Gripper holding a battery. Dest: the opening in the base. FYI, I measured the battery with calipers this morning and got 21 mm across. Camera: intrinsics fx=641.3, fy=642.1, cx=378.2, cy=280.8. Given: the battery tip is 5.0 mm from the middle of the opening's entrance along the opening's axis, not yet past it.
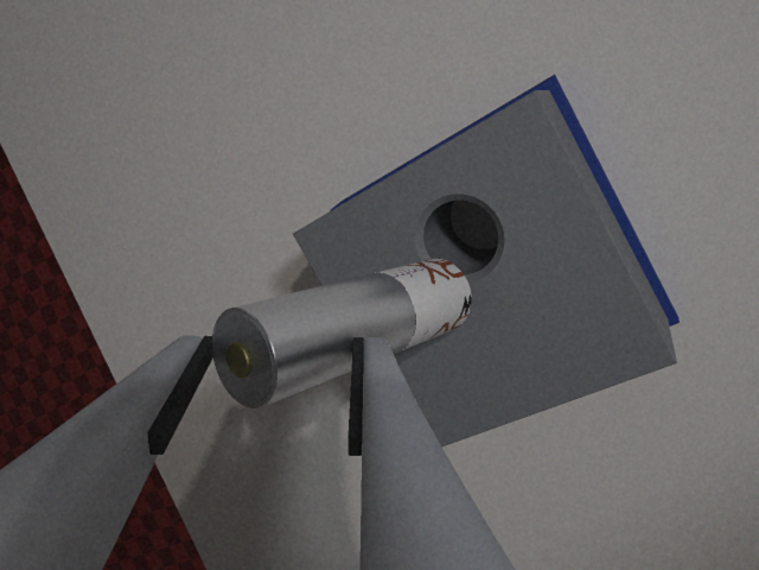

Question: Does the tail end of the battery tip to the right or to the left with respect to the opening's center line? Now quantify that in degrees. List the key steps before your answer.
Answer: Tip at (440, 294)
50 mm back along its center line: (313, 335)
If it were straight, that would be at (382, 362)
The difference has a component of 75.3 px to the left
At about 4.27 px/mm, that's 75.3 / 4.27 = 17.6 mm
Its tail end leans asin(17.6 / 50) = 21° that way, so its tip points to the right
So: left, 21°

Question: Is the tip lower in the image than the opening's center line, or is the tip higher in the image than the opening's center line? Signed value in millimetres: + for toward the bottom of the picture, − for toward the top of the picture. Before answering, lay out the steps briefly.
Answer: Tip at (440, 294), opening at (458, 239)
Gap along the axis ≈ 5.0 mm
Pushed straight in, it lands at (445, 289)
Its miss has a component of 51.5 px toward the bottom of the picture
Scale that way ≈ 3.38 px/mm
Offset = 51.5 / 3.38 = 15.2 mm
So: 15.2

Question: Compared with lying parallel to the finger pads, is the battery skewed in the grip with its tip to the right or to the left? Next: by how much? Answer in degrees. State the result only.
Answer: right, 41°

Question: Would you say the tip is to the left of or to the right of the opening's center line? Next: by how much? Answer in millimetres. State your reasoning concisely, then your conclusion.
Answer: Tip at (440, 294), opening at (458, 239)
Gap along the axis ≈ 5.0 mm
Pushed straight in, it lands at (445, 289)
Its miss has a component of 12.0 px to the left
Scale that way ≈ 3.44 px/mm
Offset = 12.0 / 3.44 = 3.5 mm
So: left, 3.5 mm

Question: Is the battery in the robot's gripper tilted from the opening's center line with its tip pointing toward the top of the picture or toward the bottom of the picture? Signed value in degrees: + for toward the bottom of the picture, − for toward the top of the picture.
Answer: 3

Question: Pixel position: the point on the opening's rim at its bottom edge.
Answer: (457, 276)

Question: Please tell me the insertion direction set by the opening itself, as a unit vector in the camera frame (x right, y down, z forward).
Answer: [0.34, -0.27, 0.90]

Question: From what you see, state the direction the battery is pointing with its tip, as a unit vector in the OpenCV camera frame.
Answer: [0.65, -0.17, 0.74]

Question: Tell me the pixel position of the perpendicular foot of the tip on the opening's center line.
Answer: (454, 243)

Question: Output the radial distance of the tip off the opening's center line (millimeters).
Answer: 15.6 mm
